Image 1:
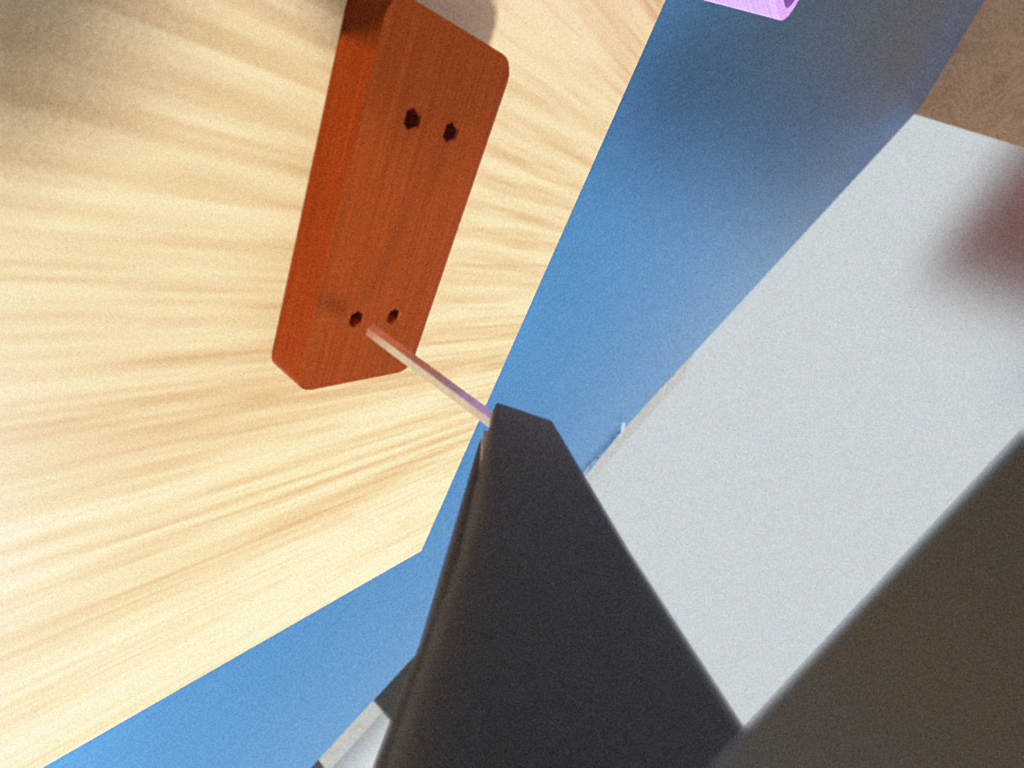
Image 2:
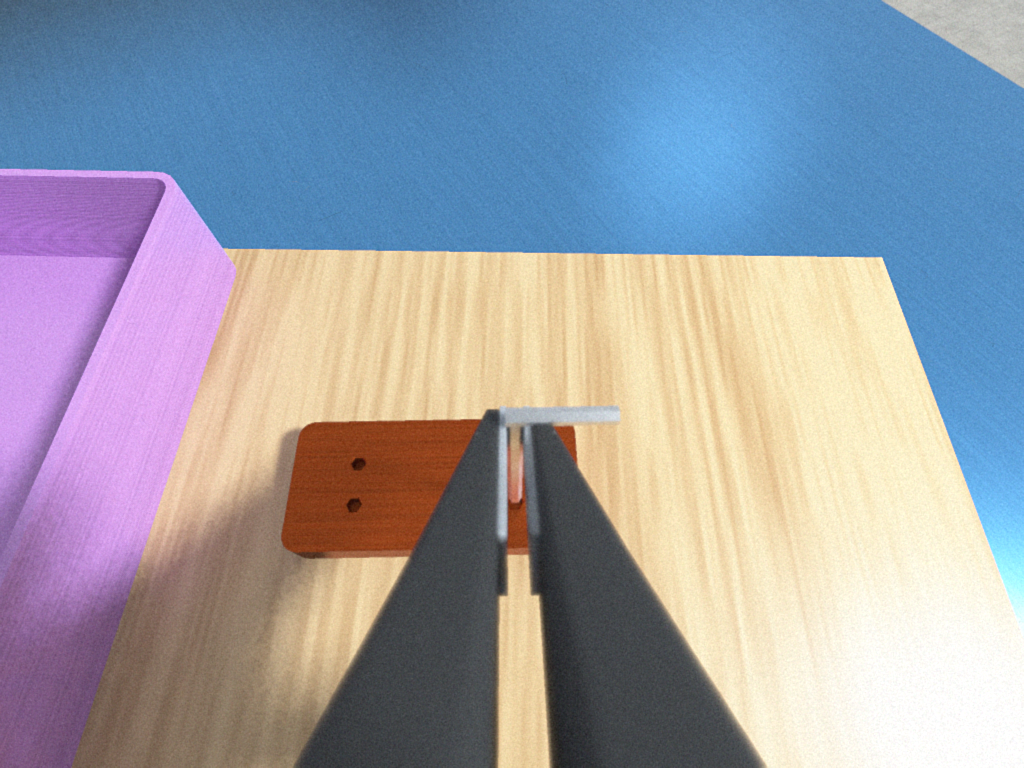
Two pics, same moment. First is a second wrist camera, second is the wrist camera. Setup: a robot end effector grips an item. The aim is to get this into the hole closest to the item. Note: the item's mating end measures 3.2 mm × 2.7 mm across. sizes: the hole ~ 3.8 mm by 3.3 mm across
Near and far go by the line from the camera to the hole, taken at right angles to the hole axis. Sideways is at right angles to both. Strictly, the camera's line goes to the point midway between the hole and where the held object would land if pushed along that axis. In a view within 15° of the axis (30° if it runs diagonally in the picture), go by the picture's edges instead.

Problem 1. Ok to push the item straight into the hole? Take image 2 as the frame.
Yes. It's lined up and straight, so push it straight in.
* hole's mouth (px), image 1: (356, 319)
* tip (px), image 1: (371, 330)
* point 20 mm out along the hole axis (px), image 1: (421, 367)
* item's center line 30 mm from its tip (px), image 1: (475, 408)
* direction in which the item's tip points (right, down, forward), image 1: [-0.75, -0.52, 0.40]
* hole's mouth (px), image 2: (515, 501)
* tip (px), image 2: (515, 497)
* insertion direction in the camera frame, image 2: [0.01, 0.46, 0.89]
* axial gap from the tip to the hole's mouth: 4.9 mm
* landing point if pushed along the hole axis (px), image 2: (515, 502)
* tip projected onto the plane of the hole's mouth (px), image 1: (356, 319)
